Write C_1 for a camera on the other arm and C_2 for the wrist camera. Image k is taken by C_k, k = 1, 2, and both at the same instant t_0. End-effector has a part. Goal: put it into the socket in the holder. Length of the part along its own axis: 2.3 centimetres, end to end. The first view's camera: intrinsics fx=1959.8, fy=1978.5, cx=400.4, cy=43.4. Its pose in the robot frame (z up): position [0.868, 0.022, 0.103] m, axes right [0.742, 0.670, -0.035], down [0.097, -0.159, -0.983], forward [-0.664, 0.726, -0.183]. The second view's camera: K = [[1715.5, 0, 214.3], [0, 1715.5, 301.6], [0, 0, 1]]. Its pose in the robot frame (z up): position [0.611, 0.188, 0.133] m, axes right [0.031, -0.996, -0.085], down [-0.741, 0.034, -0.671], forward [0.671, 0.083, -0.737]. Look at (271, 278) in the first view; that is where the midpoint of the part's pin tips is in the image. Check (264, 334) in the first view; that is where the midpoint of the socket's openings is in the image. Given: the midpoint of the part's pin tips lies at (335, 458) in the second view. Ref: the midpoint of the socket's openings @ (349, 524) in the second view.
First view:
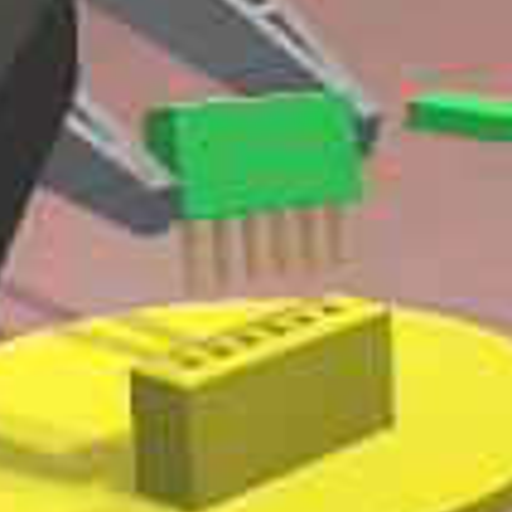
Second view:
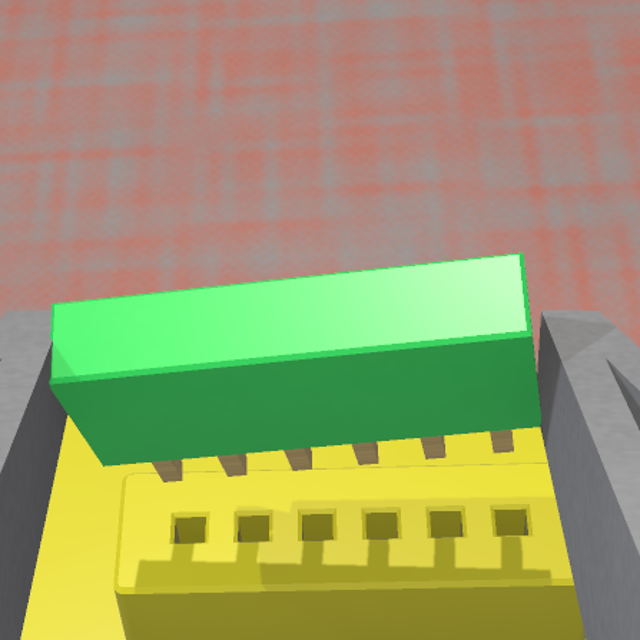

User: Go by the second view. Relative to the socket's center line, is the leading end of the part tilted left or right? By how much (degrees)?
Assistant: Right, 7.2 deg
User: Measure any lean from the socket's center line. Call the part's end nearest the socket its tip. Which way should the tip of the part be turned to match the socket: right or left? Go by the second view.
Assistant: Left
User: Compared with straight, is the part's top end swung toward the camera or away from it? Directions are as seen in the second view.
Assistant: The top end is swung toward the camera.
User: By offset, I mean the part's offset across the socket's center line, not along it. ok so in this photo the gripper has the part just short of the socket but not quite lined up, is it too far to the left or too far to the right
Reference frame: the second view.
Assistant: too far to the left
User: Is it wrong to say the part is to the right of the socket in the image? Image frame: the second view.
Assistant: Yes
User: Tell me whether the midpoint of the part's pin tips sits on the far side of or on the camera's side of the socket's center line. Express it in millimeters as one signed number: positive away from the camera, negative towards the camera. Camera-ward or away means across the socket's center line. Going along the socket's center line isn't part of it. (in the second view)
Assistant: 0.9
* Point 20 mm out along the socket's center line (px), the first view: (257, 184)
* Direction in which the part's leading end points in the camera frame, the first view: [0.12, 0.99, -0.06]
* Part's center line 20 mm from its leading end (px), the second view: (290, 339)
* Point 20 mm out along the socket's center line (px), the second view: (341, 361)
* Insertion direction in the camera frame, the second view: [0.08, 0.67, 0.74]
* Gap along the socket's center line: 7.5 mm
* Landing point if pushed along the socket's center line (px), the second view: (338, 515)
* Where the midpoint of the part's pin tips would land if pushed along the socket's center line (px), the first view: (273, 334)
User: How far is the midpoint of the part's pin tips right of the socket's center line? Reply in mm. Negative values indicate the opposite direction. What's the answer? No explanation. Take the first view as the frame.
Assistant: 1.2
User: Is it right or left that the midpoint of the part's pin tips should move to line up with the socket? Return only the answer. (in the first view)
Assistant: Left
